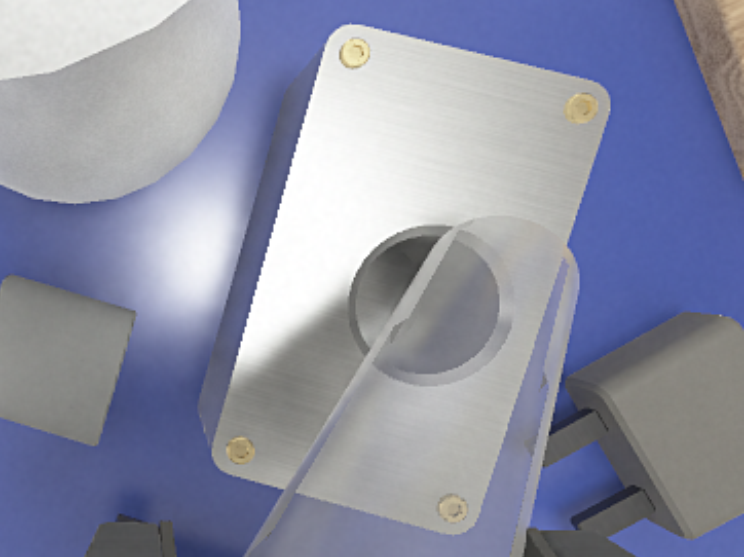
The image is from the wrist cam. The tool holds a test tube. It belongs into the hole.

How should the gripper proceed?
Tilt the test tube's rear end 25 degrees up in the image and 29 degrees farther from the camera, pivoting on its tip. Shift the test tube 6.3 mm down in the image and 4.8 mm closer to the camera. Then push it straight in.
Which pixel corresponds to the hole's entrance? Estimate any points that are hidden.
[430, 306]
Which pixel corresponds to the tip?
[498, 279]
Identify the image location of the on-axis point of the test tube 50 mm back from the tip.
[434, 435]
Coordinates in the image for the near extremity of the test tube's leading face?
[435, 259]
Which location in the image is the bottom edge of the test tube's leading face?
[492, 333]
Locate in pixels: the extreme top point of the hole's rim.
[442, 235]
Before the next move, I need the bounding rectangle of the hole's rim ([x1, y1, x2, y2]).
[358, 235, 503, 375]
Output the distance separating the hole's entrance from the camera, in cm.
16.3 cm
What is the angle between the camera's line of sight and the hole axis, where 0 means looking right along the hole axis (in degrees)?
20 degrees
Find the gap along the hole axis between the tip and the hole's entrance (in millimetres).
15.6 mm
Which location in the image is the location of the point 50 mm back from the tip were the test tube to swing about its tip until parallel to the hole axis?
[710, 293]
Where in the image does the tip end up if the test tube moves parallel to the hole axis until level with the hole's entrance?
[461, 276]
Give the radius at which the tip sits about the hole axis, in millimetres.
8.0 mm
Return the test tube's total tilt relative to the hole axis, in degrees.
37 degrees
